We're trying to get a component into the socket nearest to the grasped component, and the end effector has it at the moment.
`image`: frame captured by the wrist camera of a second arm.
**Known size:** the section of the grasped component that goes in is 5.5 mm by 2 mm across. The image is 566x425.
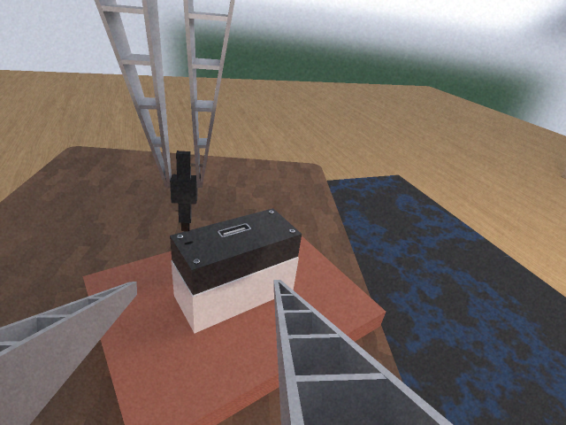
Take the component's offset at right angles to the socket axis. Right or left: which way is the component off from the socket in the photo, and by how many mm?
Left, 1.6 mm
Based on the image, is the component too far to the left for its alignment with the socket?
Yes
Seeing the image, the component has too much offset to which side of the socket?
The left
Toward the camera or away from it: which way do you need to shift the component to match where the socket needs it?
Away
